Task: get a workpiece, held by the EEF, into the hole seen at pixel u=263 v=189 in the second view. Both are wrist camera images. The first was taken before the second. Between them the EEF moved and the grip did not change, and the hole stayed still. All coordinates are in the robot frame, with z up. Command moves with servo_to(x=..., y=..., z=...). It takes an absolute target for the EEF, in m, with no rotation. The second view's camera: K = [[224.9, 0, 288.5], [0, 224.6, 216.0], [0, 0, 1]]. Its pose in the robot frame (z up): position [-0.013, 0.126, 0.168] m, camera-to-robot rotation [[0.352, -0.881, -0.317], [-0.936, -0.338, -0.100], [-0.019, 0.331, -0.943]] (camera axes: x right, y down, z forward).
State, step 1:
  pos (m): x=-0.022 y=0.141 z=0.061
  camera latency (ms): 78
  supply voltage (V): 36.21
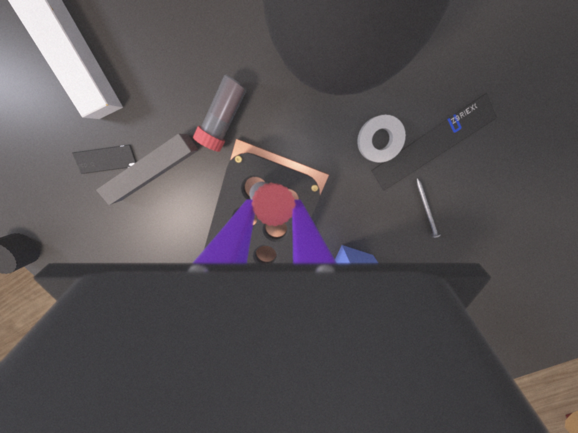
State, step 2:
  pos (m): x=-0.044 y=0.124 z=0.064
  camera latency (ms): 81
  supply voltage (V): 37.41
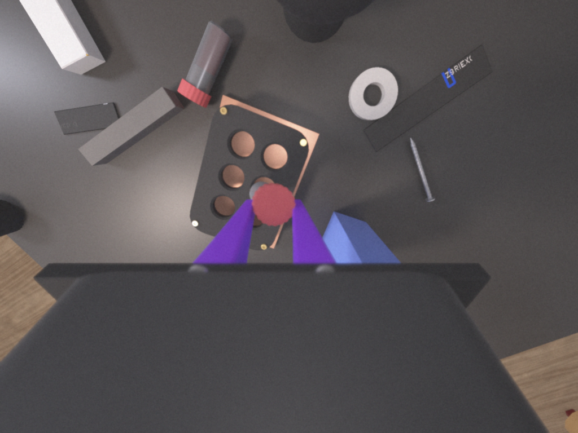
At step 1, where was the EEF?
x=-0.022 y=0.141 z=0.061
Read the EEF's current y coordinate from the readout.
0.124 m
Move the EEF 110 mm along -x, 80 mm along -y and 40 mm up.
servo_to(x=-0.154, y=0.044, z=0.104)
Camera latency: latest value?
81 ms
